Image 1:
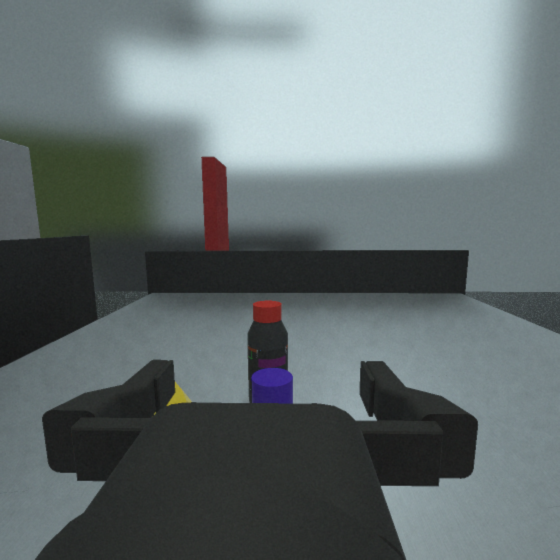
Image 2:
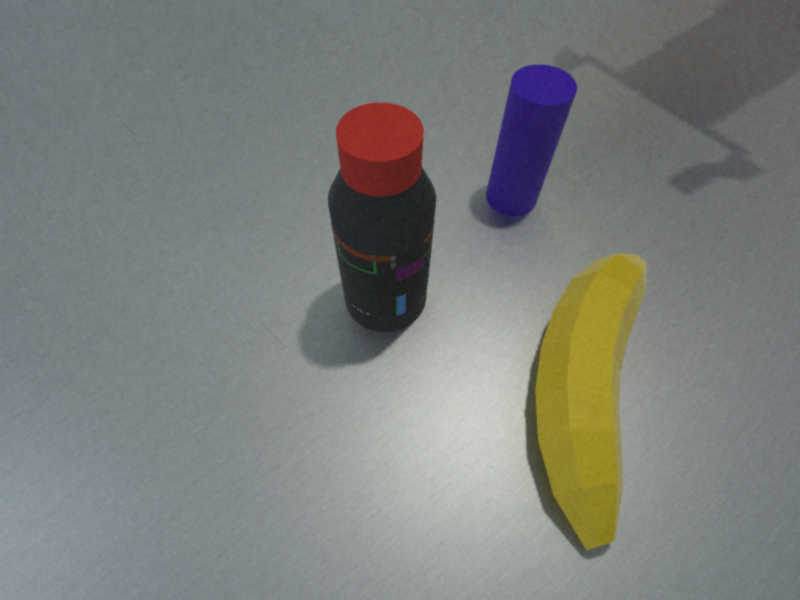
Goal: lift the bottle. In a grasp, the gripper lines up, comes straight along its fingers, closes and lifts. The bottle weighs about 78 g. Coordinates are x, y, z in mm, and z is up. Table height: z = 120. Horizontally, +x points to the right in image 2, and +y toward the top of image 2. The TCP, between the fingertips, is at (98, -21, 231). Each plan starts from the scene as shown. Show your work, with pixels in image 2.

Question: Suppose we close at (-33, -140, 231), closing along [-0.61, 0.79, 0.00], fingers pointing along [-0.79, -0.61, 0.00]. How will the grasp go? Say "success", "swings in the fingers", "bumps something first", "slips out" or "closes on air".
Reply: Open fingertips: (316, 37) and (483, 177)
Their height above the table: 111 mm
Way in: clear.
Between the pads: nothing. They close 3 mm to the side of it.
Answer: closes on air

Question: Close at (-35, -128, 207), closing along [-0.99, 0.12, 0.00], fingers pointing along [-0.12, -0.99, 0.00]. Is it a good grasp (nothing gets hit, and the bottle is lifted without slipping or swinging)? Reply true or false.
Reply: Open fingertips: (274, 128) and (500, 147)
Their height above the table: 87 mm
Way in: clear.
The fingers overlap it by 3 mm from their tips.
They meet a corner or a slope.
That's too steep for friction to hold.
Answer: false
